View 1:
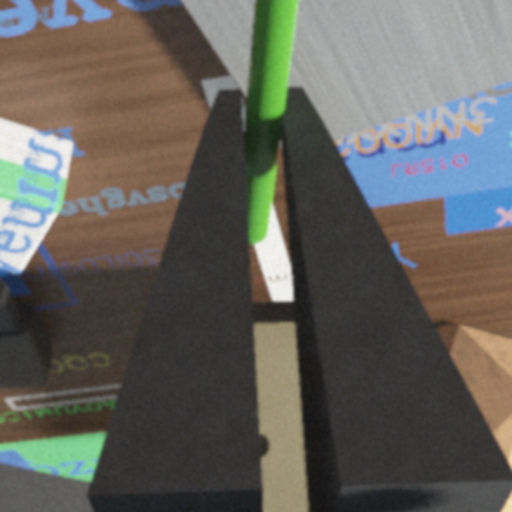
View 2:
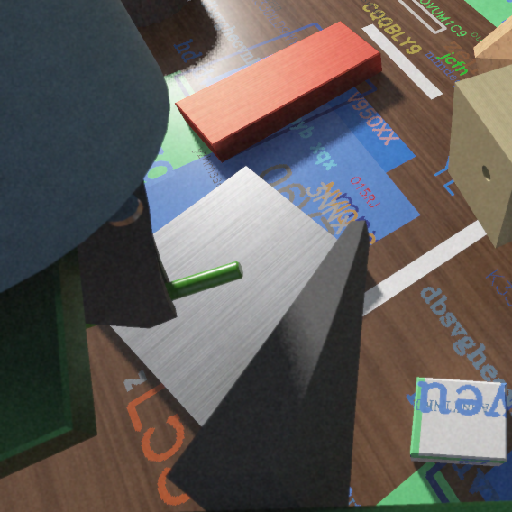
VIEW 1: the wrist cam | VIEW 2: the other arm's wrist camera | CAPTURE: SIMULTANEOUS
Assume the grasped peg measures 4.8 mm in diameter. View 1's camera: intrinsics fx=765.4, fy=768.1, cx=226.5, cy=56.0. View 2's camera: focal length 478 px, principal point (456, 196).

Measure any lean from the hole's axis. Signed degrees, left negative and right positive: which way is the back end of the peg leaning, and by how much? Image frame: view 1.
+4.6°
